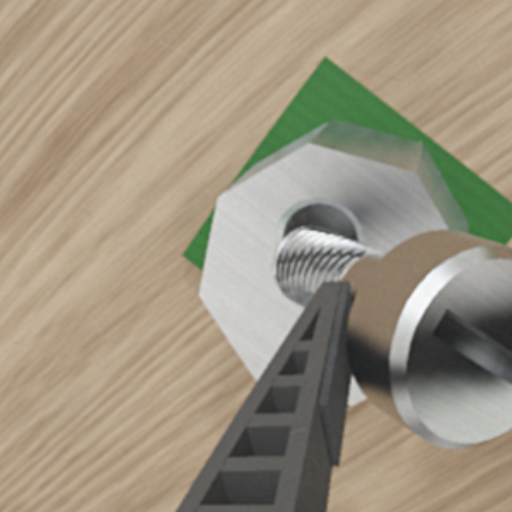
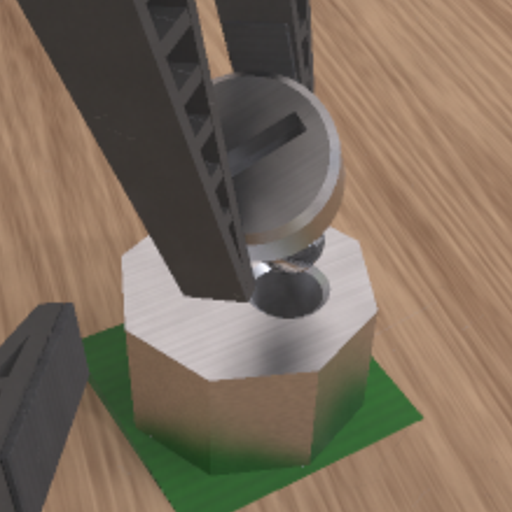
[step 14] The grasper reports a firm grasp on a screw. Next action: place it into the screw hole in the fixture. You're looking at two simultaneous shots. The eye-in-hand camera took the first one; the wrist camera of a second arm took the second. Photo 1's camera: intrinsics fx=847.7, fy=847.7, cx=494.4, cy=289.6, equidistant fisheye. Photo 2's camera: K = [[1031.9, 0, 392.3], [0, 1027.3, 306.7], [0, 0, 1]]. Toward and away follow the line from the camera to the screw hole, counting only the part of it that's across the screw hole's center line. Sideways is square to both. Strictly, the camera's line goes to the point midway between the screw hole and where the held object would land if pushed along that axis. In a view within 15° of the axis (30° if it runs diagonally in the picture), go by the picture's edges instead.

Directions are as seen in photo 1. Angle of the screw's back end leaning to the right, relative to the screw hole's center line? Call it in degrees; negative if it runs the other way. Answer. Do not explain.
28
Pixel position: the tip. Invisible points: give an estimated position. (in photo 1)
(306, 264)
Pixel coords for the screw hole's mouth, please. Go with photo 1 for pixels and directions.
(318, 242)
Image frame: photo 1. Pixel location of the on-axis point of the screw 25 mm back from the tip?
(352, 287)
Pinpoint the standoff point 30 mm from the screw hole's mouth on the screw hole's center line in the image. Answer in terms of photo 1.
(299, 279)
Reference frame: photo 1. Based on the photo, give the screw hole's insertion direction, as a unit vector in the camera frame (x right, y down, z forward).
[-0.04, -0.34, 0.94]
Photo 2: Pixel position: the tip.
(290, 240)
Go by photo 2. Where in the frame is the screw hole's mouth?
(287, 287)
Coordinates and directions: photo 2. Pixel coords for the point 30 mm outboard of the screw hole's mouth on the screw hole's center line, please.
(292, 209)
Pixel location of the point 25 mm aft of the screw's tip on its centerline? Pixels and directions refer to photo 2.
(279, 217)
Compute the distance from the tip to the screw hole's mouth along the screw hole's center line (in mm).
18.4 mm
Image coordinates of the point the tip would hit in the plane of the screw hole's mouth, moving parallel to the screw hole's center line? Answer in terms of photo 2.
(287, 287)
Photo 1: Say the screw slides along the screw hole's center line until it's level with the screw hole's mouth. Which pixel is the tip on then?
(318, 242)
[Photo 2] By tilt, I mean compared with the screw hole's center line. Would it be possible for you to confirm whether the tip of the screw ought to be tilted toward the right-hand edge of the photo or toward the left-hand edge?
It ought to be tilted toward the left-hand edge.
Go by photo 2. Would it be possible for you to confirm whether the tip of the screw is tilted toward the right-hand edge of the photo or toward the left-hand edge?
It is tilted toward the right-hand edge.
